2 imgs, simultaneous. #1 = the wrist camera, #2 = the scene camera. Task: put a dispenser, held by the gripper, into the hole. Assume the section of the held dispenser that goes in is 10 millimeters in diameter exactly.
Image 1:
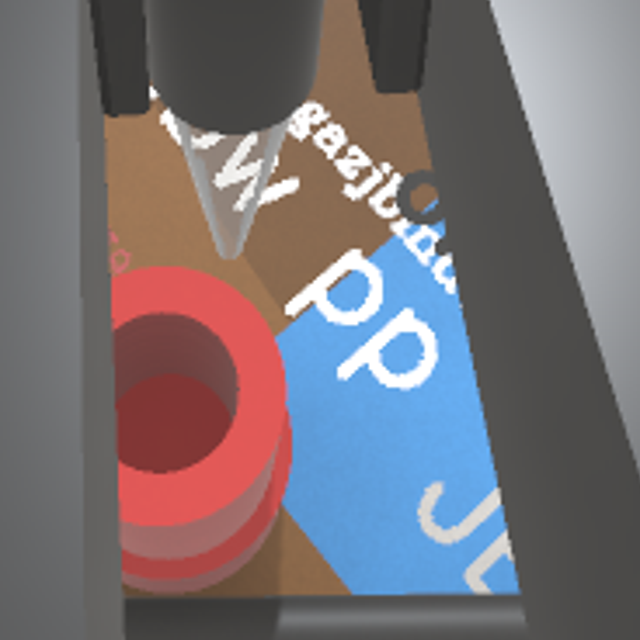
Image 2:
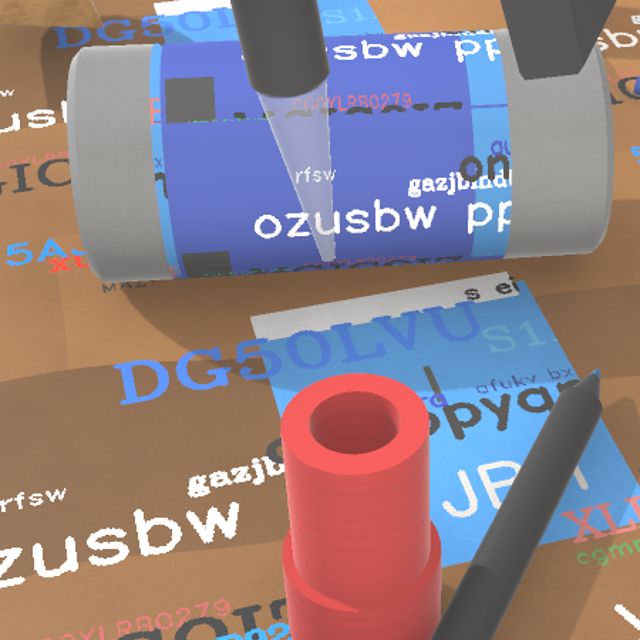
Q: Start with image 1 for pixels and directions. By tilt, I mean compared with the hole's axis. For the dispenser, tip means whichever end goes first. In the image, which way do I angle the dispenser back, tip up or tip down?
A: Tip up
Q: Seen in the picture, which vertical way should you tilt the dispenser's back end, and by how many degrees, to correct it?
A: Down, 8°
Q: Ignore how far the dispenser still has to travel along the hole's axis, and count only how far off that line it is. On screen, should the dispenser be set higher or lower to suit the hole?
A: lower
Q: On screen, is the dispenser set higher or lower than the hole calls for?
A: higher
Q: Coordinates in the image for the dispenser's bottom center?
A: (229, 248)
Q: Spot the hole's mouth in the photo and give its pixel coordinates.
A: (161, 390)
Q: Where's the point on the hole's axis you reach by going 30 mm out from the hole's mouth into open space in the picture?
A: (150, 316)
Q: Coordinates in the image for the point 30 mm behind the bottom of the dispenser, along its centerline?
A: (232, 64)
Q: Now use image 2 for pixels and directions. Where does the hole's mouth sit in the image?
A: (355, 422)
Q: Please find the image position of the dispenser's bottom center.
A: (328, 258)
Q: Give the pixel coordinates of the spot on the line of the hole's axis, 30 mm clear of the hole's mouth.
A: (347, 273)
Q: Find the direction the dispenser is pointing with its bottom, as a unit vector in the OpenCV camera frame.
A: [0.11, 0.78, 0.61]
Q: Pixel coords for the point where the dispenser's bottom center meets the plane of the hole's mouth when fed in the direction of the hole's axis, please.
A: (337, 388)
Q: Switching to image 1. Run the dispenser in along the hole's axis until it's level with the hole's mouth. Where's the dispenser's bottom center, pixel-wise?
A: (226, 323)
